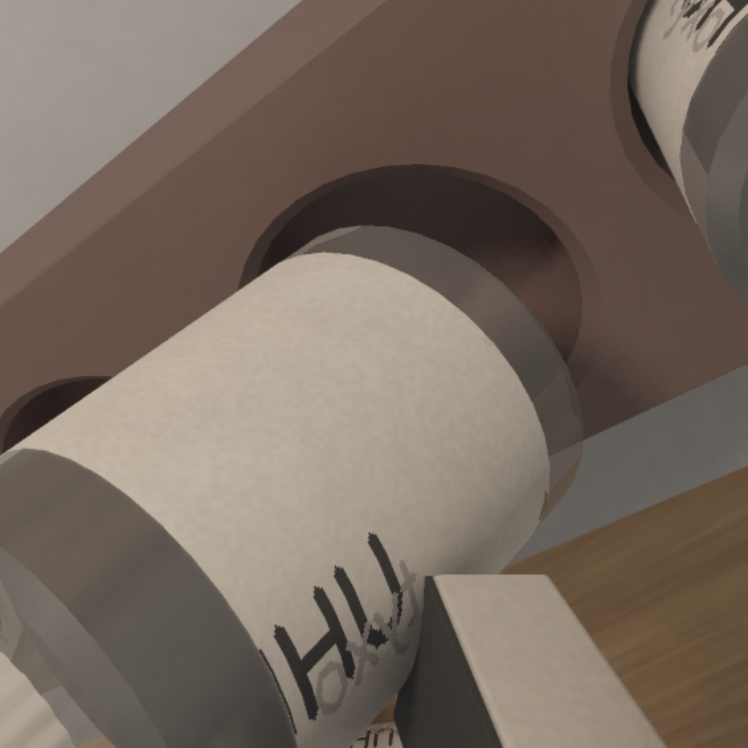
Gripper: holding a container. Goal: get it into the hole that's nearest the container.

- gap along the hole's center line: 17.9 mm
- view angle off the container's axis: 45.8°
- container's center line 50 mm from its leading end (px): (98, 658)
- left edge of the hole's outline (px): (252, 319)
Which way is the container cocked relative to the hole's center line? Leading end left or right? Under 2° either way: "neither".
right
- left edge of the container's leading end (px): (296, 327)
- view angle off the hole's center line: 33.3°
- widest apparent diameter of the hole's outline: 332 px
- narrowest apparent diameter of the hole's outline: 264 px
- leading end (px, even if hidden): (420, 372)
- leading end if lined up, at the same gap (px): (410, 408)
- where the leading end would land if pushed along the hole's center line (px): (418, 287)
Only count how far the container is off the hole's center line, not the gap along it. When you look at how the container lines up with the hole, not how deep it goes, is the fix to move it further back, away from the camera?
Yes
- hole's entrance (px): (410, 321)
